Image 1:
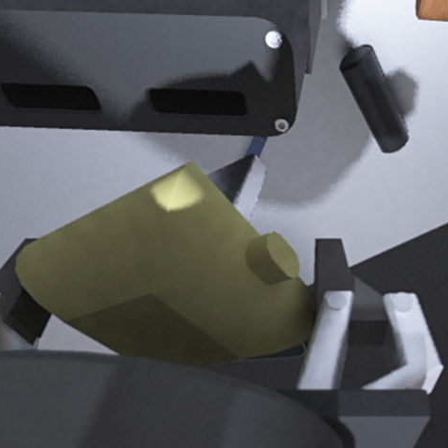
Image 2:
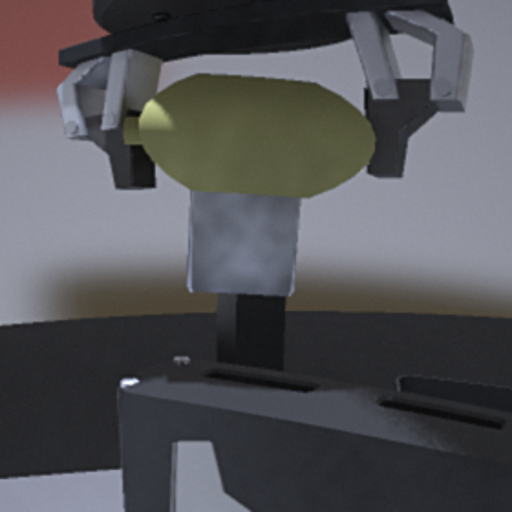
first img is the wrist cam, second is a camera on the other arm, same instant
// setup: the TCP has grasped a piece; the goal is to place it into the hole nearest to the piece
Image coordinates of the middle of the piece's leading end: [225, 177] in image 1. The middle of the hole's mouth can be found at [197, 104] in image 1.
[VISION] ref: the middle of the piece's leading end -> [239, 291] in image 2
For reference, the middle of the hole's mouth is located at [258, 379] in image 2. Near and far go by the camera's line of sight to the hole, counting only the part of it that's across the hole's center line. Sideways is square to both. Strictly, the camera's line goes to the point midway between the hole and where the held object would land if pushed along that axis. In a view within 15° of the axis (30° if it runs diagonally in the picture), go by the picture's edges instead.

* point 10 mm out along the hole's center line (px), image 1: [189, 120]
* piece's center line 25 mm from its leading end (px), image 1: [202, 230]
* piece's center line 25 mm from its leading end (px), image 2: [244, 208]
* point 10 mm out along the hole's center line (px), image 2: [259, 345]
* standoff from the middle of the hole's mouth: 22.6 mm
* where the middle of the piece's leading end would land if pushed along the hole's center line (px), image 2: [238, 364]
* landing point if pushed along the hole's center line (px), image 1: [238, 137]
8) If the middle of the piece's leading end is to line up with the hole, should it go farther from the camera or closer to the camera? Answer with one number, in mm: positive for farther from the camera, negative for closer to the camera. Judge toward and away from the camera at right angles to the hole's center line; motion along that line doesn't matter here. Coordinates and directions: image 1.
-4.9
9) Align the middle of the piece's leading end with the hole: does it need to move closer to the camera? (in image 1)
yes
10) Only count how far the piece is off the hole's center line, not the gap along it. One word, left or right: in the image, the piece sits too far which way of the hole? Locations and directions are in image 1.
right
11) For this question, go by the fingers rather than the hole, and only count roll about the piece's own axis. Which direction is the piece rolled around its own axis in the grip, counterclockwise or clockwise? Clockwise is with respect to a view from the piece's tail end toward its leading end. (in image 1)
counterclockwise
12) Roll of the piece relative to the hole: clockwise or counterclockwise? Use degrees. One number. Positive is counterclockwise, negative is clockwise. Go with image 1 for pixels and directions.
30
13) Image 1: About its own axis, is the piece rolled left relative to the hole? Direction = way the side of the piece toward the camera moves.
yes
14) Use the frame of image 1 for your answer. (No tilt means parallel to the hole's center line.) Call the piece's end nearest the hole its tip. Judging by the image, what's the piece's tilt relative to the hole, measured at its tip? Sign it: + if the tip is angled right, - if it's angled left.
3°
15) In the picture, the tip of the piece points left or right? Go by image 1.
right
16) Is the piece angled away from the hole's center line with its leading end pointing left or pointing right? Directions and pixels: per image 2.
left
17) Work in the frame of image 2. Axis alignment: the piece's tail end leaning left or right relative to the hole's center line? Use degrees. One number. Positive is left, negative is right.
-3
